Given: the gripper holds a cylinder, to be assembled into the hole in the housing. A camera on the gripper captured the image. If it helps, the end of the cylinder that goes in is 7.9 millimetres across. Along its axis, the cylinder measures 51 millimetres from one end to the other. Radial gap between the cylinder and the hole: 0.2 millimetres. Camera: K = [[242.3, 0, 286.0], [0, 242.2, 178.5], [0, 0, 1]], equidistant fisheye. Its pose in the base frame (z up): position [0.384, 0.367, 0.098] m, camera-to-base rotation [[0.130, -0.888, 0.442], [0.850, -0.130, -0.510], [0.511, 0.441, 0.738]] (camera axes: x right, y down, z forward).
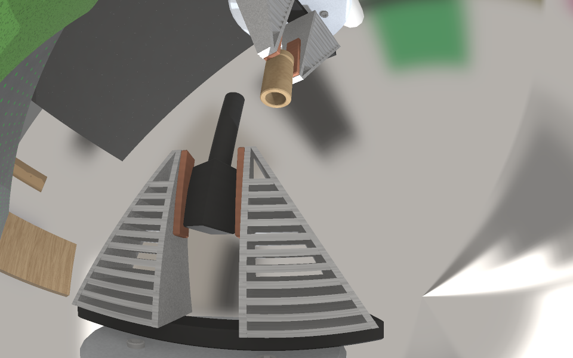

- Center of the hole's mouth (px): [275, 99]
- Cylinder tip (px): [234, 98]
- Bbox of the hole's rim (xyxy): [265, 92, 285, 105]
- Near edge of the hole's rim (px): [277, 92]
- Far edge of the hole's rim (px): [273, 105]
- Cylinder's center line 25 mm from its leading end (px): [221, 155]
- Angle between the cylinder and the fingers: 7°
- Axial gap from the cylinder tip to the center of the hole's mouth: 3.7 mm
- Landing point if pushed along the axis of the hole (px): [236, 91]
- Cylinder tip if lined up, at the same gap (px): [274, 106]

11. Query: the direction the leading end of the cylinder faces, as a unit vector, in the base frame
[1.00, -0.01, -0.08]

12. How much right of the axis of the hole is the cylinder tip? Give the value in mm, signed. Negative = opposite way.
-15.9

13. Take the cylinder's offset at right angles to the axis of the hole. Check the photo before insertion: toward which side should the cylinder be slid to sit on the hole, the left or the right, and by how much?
The right, 15.9 mm

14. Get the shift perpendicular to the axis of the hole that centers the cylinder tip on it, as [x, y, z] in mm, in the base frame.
[1.5, 10.9, 11.6]

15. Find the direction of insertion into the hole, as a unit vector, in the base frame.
[0.99, 0.00, -0.13]

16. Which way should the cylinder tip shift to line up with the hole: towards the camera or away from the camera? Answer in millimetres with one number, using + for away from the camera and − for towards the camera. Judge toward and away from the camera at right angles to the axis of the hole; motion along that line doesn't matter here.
0.9

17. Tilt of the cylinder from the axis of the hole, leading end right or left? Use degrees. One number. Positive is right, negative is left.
1

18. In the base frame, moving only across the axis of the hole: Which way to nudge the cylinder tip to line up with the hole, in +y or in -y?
+y

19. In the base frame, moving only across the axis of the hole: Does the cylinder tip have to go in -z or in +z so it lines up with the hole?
+z

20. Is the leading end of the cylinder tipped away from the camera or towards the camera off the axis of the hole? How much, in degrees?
2° away

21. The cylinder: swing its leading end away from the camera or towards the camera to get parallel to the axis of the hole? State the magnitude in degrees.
2° towards
